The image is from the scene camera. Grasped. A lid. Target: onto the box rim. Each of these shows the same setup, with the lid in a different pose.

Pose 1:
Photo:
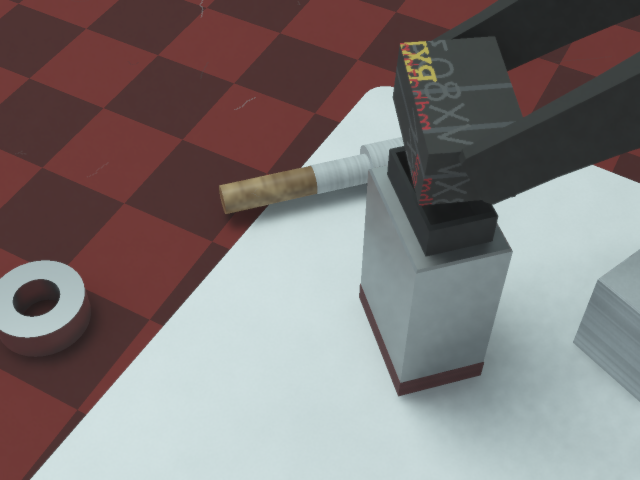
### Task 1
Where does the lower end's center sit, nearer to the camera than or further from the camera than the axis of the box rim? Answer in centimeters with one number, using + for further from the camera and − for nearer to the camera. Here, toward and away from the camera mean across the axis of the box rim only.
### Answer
0.2

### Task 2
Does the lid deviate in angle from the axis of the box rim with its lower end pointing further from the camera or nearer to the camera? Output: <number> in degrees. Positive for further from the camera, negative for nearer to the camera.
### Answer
5

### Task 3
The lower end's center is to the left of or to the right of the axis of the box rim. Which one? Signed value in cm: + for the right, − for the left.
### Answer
0.1
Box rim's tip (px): [442, 181]
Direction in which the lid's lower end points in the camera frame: [-0.03, 0.57, 0.82]
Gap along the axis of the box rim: 1.0 cm

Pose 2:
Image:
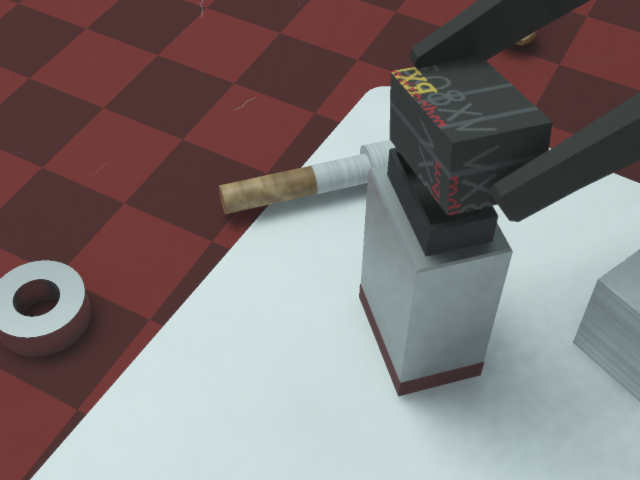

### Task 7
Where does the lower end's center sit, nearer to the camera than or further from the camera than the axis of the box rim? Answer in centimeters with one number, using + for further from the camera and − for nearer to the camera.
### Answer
-0.6

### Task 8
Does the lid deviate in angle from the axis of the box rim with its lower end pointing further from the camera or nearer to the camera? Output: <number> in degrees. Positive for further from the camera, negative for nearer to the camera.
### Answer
-12

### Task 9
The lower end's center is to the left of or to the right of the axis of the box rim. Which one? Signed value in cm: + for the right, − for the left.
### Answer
0.4
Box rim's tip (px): [442, 181]
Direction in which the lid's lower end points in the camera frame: [0.03, 0.80, 0.60]
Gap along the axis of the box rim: 1.2 cm

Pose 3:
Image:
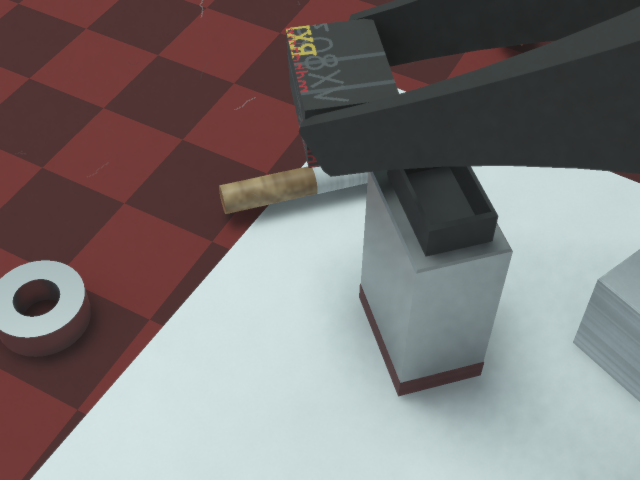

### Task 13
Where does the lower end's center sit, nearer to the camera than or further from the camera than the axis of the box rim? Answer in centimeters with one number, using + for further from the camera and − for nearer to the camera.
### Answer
1.7

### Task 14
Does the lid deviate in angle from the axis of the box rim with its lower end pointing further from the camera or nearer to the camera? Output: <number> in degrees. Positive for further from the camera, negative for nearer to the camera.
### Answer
-3

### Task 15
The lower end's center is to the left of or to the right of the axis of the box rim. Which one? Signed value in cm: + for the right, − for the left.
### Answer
-2.6
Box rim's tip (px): [442, 181]
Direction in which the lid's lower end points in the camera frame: [0.04, 0.68, 0.73]
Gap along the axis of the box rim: 0.1 cm
